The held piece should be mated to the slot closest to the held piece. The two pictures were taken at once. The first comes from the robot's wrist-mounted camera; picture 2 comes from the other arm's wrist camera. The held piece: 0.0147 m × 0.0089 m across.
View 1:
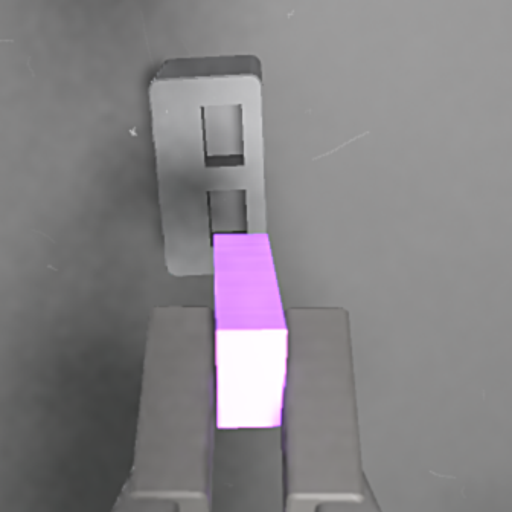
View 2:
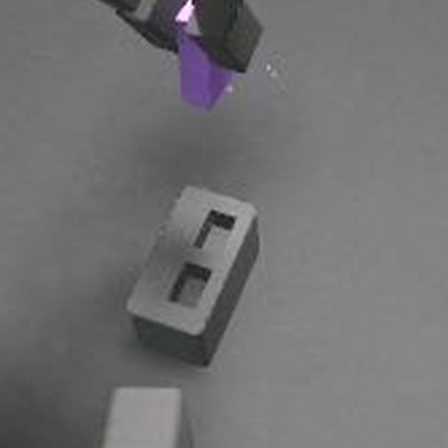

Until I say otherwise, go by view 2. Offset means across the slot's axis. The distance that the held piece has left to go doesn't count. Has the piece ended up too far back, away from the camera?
No

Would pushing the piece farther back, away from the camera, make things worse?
No

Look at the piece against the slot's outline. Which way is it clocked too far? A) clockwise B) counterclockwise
A

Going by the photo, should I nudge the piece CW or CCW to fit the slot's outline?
Nudge it 3° CCW.

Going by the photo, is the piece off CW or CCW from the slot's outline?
It's off 3° CW.

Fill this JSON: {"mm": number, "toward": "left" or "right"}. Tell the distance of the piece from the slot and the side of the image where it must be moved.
{"mm": 4.4, "toward": "left"}

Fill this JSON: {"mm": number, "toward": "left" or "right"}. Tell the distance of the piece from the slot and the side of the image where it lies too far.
{"mm": 4.4, "toward": "right"}

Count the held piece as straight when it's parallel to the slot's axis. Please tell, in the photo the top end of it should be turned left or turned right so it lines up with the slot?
left

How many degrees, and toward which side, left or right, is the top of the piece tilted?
3 degrees, right

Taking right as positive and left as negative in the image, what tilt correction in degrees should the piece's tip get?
3°
